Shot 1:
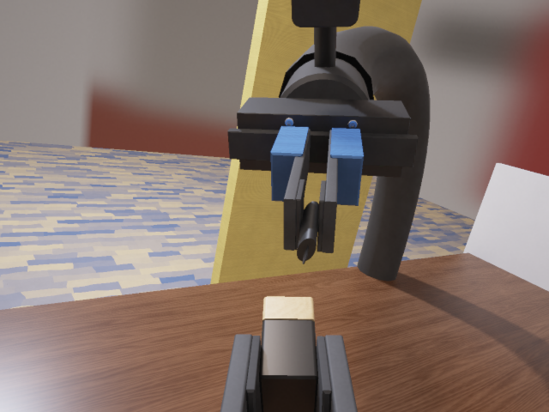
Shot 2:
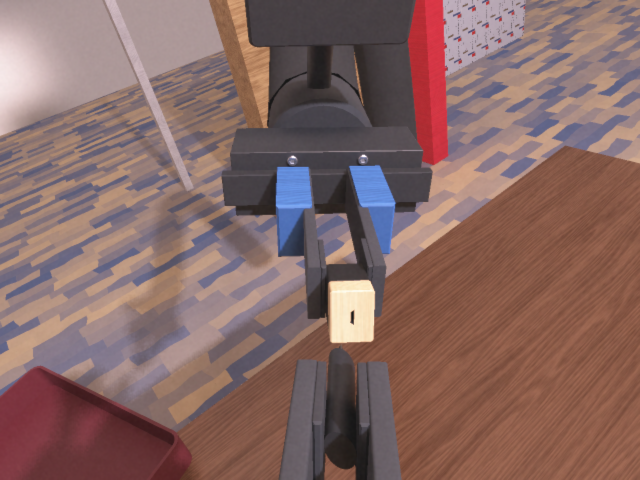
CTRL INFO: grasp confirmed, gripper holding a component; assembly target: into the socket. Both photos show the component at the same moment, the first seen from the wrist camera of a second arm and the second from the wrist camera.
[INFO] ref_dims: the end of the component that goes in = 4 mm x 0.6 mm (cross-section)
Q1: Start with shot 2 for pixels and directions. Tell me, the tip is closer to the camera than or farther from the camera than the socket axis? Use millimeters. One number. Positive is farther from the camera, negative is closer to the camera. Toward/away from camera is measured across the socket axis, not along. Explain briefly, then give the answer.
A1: Shot 2: tip at [342, 347], socket at [352, 317]
Shot 1: tip at [304, 261], socket at [288, 316]
Let g be the gap along the axis, d the offset away from shot 2's camera, and s the offset to the right in shot 2
s ≈ -4.8 mm
In shot 2 it looks 6.8 mm out along the axis: 0.47 g + 0.88 d + 0.03 s = 6.8
In shot 1 it looks 17.3 mm out along the axis: 0.78 g - 0.61 d + 0.14 s = 17.3
Solving: g = 20.6 mm, d = -3.1 mm
Answer: -3.1
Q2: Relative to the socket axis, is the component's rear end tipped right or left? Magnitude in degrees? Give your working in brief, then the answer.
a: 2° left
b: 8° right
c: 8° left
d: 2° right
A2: Tip at [342, 347]
30 mm back along its center line: [340, 439]
If it were straight, that would be at [358, 426]
The difference has a component of 20.5 px left
At about 5.0 px/mm, that's 20.5 / 5.0 = 4.1 mm
Its rear end leans asin(4.1 / 30) = 8° that way, so its tip points right
Answer: c
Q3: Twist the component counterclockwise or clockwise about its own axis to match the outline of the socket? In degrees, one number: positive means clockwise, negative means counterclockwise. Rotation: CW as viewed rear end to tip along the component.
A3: 19
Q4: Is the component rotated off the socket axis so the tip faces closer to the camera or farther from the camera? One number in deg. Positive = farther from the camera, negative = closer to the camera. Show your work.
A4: If it were straight, the component would be seen about 31° from end-on
It's seen about 37° from end-on
Its rear end leans 37 - 31 = 6° farther from the camera, so its tip points closer to the camera
Answer: -6
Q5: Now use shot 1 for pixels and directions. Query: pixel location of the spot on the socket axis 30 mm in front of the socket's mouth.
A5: [288, 247]
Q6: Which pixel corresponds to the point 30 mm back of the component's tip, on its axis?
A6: [310, 215]
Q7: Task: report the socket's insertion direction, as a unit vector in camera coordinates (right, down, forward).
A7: [-0.03, 0.58, -0.81]
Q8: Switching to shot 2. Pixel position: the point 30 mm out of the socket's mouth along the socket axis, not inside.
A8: [368, 373]
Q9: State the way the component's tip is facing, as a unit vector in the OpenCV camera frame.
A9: [0.05, -0.40, 0.91]
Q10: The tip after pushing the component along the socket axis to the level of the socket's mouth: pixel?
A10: [334, 312]
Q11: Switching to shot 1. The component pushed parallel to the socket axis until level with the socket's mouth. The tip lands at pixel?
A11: [307, 312]
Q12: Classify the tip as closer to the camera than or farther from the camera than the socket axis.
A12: Closer
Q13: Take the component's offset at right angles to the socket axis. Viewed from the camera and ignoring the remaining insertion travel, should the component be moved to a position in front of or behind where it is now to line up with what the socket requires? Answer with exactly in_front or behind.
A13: behind
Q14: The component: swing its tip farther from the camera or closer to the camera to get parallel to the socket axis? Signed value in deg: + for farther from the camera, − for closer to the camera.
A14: 7
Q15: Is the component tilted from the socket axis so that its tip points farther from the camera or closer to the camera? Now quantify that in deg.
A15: Closer, 7°
